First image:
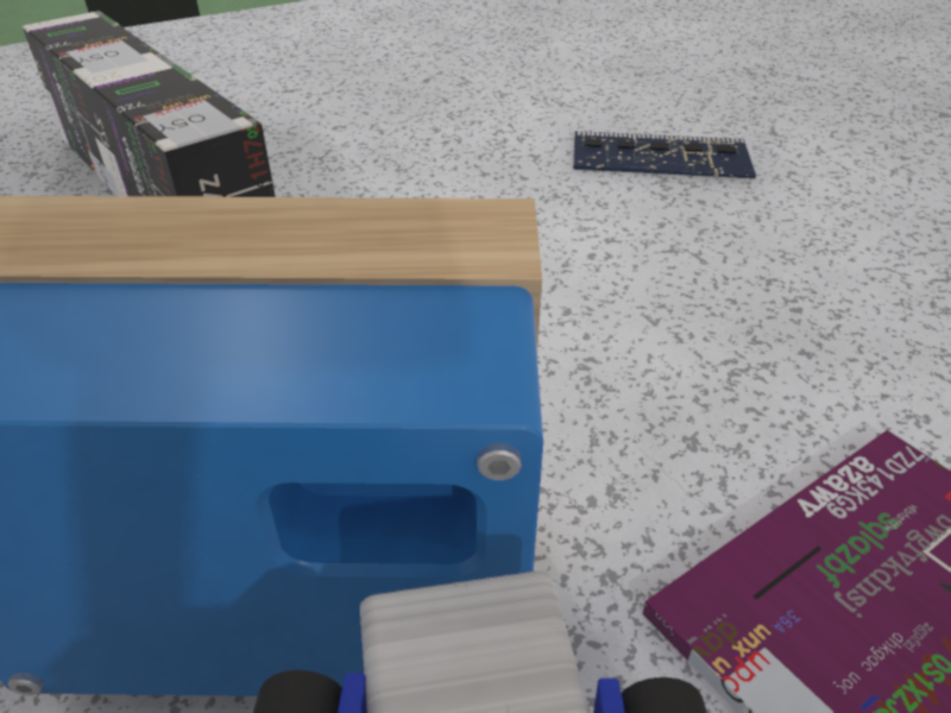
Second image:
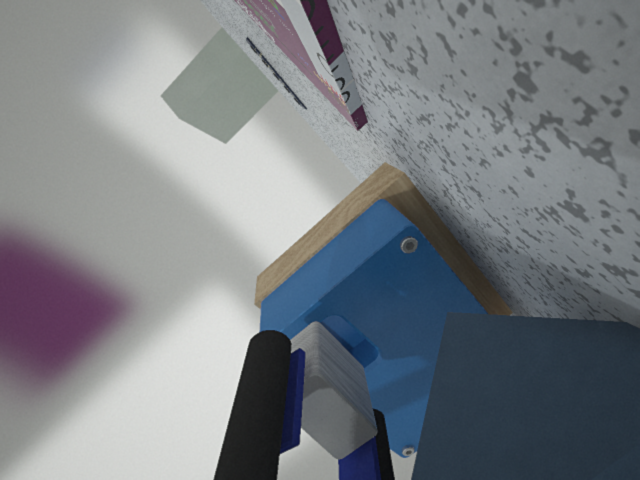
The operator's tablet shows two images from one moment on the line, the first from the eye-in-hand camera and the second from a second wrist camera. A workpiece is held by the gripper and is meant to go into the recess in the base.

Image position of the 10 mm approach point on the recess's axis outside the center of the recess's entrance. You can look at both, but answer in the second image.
[346, 372]
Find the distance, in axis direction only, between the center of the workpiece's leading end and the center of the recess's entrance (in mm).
11.8 mm
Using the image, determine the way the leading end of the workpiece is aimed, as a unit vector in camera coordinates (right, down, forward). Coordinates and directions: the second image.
[-0.01, -0.25, 0.97]
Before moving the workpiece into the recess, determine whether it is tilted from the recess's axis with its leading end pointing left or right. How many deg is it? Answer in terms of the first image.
left, 11°
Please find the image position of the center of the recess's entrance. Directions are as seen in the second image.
[341, 351]
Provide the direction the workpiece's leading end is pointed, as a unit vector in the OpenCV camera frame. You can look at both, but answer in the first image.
[-0.17, -0.64, 0.75]
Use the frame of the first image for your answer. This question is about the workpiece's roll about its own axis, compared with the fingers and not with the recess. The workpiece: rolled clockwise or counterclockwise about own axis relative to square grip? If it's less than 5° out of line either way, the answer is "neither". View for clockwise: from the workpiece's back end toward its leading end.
neither
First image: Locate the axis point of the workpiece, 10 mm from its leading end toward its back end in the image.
[470, 686]
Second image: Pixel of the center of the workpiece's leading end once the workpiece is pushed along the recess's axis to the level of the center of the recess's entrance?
[320, 332]
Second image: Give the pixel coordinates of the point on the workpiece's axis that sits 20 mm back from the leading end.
[327, 404]
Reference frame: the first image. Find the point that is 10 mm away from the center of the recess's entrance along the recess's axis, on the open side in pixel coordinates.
[365, 596]
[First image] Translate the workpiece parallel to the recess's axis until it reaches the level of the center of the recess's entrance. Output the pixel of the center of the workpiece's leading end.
[459, 535]
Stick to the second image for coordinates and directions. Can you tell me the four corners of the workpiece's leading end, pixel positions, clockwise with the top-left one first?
[285, 345], [316, 320], [364, 368], [333, 391]
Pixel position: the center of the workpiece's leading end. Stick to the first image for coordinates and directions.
[456, 611]
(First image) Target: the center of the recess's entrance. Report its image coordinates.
[374, 533]
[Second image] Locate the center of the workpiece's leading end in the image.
[325, 357]
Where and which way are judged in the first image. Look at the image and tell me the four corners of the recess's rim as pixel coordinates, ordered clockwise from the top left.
[261, 489], [476, 491], [476, 572], [283, 570]
